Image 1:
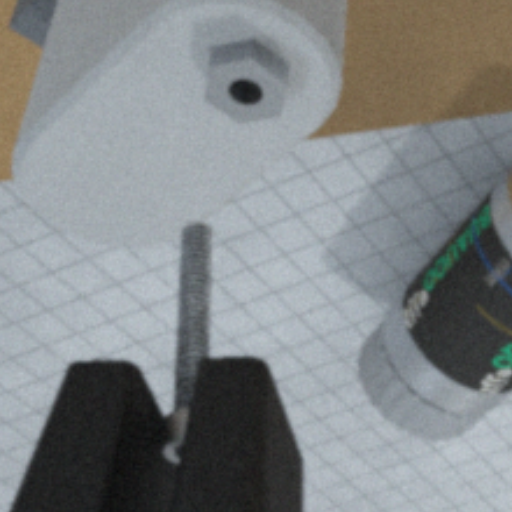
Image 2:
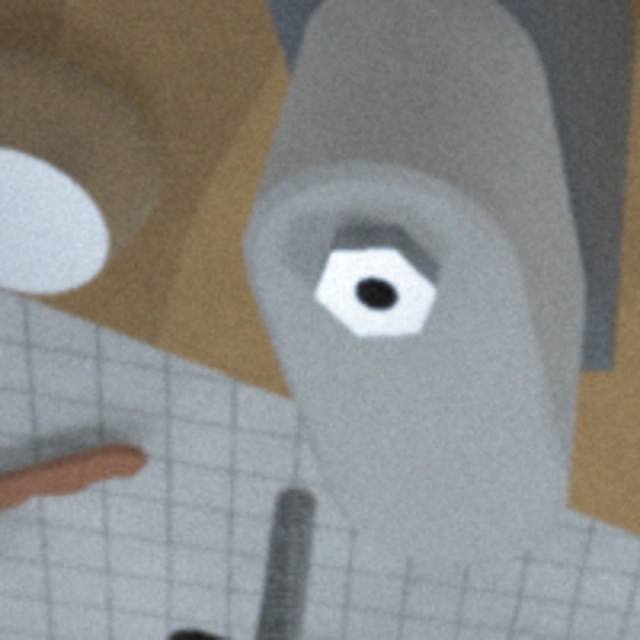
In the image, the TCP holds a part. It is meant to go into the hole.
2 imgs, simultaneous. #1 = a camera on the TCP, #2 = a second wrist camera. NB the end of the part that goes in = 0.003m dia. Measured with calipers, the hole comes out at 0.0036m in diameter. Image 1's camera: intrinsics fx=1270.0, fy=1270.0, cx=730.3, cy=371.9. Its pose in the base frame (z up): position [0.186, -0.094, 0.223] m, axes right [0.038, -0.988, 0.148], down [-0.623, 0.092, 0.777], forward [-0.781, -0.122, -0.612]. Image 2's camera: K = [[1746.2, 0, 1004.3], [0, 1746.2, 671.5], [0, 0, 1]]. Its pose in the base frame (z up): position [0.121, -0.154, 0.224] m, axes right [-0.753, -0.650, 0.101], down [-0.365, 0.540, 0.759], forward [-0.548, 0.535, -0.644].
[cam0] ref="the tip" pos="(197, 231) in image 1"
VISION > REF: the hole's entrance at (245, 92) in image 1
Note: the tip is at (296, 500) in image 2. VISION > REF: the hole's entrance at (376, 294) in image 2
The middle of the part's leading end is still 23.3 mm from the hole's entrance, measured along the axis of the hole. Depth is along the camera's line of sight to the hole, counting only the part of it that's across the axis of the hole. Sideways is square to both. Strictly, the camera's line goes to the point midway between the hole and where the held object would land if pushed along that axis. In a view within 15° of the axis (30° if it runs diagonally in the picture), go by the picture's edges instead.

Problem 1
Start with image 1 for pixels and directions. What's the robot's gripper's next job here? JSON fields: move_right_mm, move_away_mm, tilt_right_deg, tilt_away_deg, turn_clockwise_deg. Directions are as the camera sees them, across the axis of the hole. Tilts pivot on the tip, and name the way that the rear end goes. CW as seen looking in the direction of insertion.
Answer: {"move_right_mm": 2.7, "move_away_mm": 1.0, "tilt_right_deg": -4, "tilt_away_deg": -1, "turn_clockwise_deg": 0}
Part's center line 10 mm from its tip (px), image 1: (194, 309)
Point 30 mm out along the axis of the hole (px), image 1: (218, 292)
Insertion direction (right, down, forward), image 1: [-0.15, -0.78, 0.61]
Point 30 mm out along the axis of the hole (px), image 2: (320, 559)
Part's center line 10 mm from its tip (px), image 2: (283, 597)
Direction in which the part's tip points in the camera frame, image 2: [-0.18, -0.74, 0.65]
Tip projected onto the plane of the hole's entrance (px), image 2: (342, 300)
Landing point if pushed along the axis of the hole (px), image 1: (220, 80)
